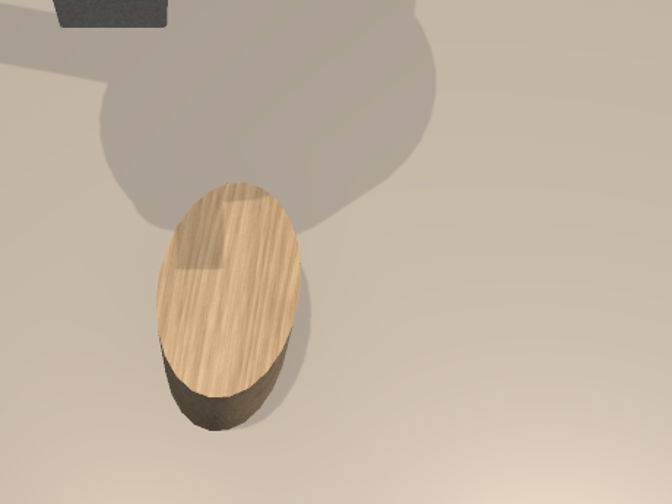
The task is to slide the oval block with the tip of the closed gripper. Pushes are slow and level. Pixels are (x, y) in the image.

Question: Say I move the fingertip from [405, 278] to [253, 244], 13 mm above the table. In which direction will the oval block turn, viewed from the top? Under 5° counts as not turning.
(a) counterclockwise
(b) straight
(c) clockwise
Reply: a
